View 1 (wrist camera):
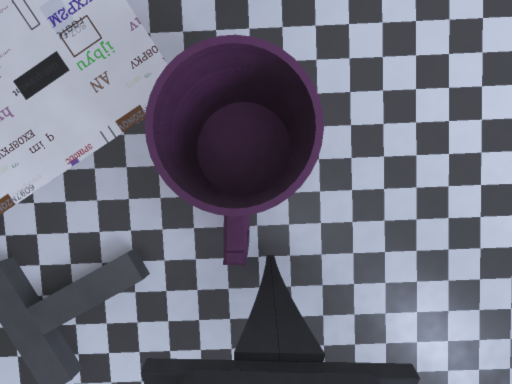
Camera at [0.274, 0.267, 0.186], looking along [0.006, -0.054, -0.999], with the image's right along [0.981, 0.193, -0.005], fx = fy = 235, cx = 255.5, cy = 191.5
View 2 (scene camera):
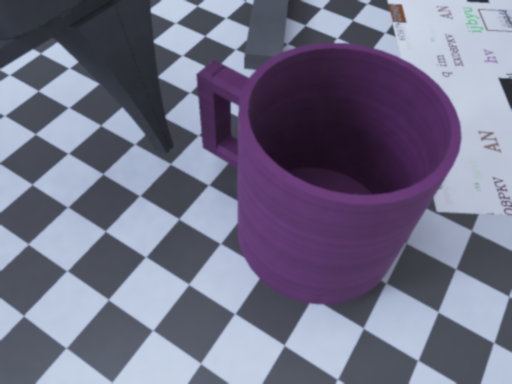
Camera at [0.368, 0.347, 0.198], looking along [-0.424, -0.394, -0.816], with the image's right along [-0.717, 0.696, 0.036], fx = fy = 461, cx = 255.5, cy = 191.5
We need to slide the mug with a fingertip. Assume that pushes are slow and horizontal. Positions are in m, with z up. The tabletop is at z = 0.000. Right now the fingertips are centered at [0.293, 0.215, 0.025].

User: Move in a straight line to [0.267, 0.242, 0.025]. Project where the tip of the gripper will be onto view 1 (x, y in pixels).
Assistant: [240, 213]

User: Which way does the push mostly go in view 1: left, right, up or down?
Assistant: up

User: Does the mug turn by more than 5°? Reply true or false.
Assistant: true

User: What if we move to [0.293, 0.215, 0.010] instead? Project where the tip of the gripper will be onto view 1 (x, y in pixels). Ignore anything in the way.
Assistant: [269, 252]
